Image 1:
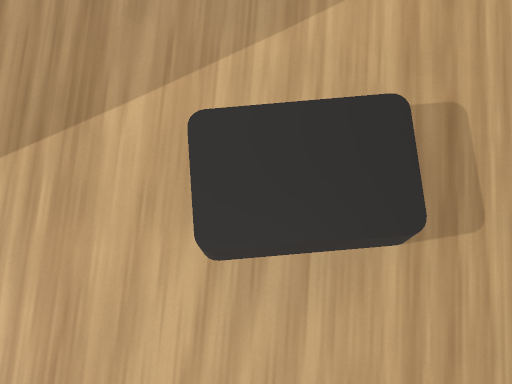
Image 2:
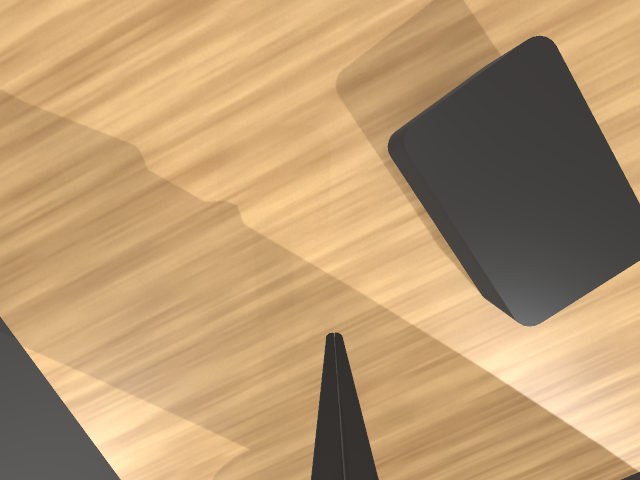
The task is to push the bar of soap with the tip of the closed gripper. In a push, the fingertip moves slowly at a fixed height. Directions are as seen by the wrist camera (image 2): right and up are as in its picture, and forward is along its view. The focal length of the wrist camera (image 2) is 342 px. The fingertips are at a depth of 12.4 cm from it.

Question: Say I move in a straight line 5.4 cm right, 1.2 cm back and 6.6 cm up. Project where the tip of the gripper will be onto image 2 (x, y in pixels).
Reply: (499, 143)

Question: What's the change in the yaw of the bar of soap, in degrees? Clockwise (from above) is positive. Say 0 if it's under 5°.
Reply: 30
